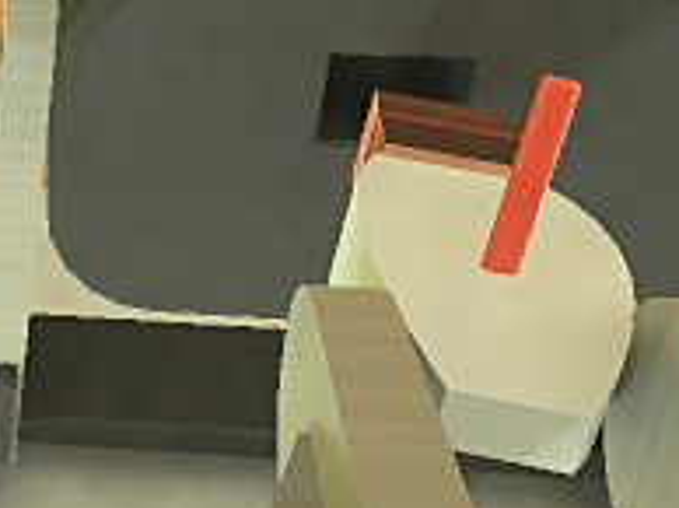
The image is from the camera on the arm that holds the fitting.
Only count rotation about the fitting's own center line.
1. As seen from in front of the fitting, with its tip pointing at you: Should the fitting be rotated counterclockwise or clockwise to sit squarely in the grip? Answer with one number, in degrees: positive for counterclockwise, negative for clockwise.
-8
